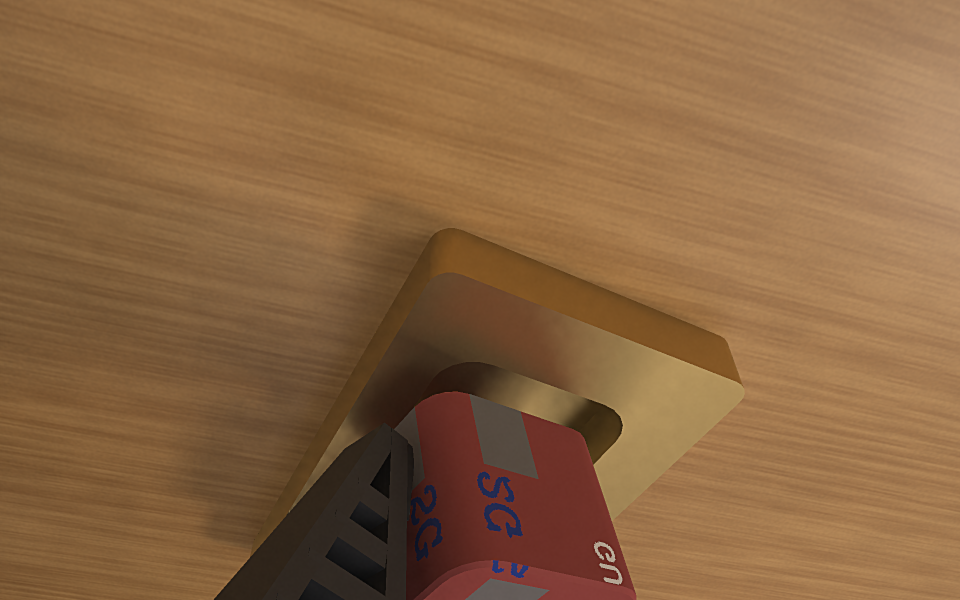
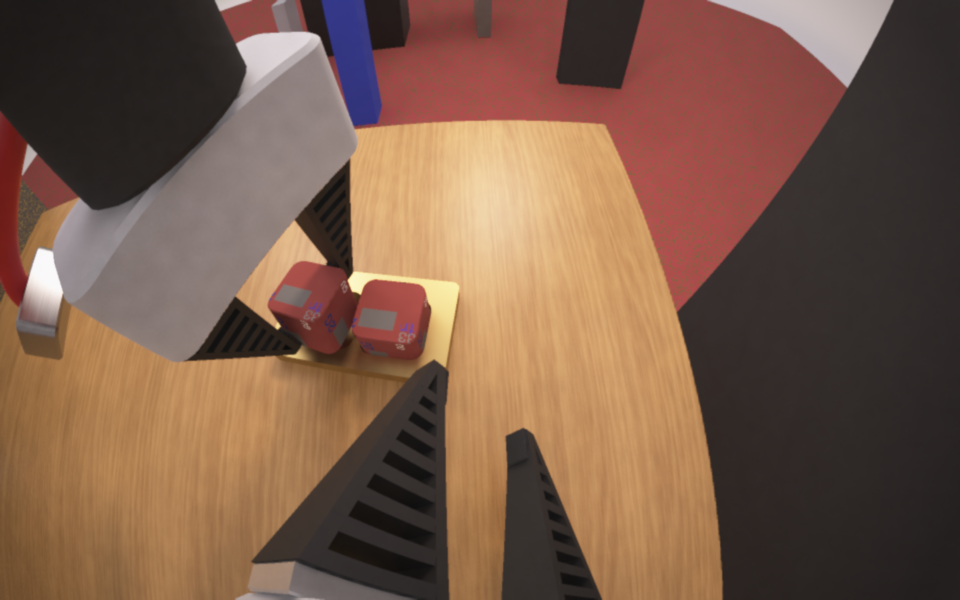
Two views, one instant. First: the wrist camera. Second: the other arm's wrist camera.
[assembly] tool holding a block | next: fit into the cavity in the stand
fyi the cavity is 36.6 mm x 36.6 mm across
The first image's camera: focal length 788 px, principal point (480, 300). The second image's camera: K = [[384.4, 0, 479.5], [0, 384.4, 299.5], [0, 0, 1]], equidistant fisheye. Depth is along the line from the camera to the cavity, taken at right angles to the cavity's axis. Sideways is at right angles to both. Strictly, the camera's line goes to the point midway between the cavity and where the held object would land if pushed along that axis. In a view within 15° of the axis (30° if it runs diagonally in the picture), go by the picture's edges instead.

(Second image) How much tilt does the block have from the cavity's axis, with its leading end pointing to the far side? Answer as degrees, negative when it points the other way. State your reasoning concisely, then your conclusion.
Leading end at (323, 323)
20 mm back along its center line: (311, 300)
If it were straight, that would be at (311, 306)
The difference has a component of 4.0 px to the far side
At about 1.56 px/mm, that's 4.0 / 1.56 = 2.6 mm
Its rear end leans asin(2.6 / 20) = 7° that way, so its leading end points to the near side
Answer: -7
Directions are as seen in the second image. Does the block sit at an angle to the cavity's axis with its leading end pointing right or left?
left
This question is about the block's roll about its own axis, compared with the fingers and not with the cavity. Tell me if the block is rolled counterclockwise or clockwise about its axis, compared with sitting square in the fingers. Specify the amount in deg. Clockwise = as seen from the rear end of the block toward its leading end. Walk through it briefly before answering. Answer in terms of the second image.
Across its leading end, its midline runs from (310, 347) to (337, 300)
Square in the fingers, that would run from (304, 344) to (343, 302)
So it's rolled about 15° counterclockwise
Answer: counterclockwise, 15 degrees
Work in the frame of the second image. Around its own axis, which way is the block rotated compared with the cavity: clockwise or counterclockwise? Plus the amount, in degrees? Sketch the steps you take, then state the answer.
Across its leading end, its midline runs from (310, 347) to (337, 300)
Matched to the cavity, that would run from (313, 348) to (333, 299)
So it's rolled about 8° clockwise
Answer: clockwise, 8 degrees
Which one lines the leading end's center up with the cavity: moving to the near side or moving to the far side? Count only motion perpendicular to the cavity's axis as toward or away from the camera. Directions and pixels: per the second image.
far side
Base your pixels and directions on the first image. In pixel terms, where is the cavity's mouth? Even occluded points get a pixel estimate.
(498, 447)
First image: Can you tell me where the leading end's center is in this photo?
(463, 468)
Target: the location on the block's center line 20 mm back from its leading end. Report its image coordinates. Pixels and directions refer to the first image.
(483, 573)
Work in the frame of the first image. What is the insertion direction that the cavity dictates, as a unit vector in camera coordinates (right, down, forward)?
[-0.01, -0.65, 0.76]
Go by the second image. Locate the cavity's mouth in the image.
(329, 317)
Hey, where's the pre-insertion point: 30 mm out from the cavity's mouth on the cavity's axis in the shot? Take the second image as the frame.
(310, 291)
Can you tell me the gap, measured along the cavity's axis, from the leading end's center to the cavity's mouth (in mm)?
6.2 mm
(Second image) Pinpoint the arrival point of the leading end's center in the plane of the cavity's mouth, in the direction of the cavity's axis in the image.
(327, 327)
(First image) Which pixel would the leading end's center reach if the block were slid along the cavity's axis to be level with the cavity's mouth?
(463, 440)
